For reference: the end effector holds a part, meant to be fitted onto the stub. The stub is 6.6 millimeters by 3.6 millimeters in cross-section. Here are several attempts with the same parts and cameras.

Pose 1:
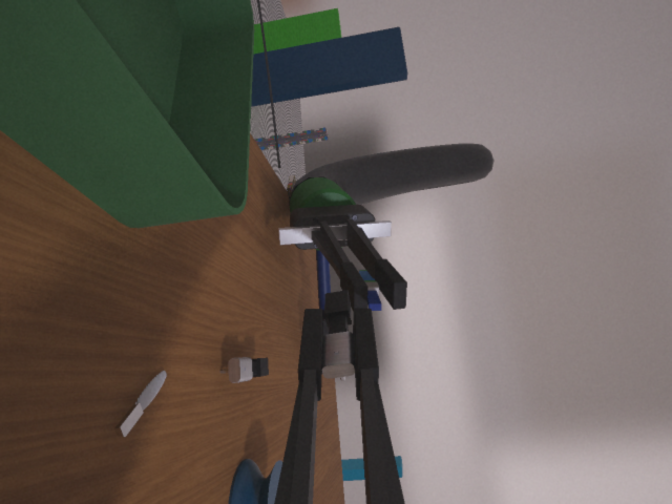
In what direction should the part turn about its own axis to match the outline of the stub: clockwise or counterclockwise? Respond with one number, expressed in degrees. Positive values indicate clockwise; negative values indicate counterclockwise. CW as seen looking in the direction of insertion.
10
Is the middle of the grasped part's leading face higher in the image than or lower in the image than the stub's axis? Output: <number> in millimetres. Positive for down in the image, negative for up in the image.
-5.7

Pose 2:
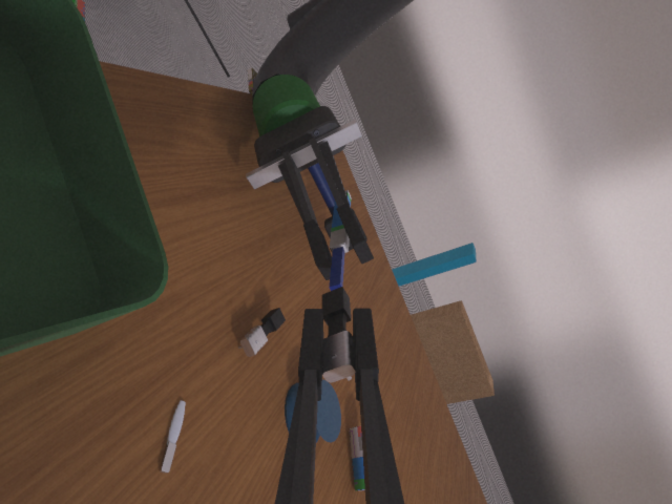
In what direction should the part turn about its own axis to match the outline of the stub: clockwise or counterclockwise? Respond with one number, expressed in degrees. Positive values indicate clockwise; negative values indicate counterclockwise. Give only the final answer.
5
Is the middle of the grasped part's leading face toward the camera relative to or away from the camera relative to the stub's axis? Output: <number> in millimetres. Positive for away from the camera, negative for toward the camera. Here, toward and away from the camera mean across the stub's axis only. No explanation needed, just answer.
-4.6

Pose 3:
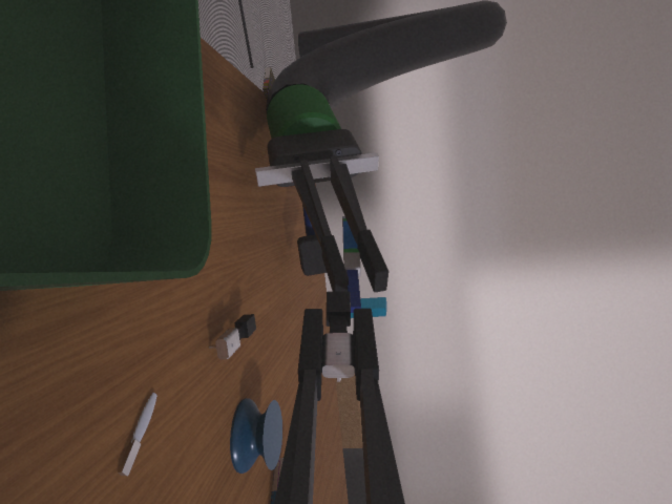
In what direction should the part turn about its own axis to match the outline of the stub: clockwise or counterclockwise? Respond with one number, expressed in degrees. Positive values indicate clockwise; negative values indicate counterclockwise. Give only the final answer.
0
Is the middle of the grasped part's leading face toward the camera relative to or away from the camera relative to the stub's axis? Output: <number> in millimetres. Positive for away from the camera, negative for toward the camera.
-9.2
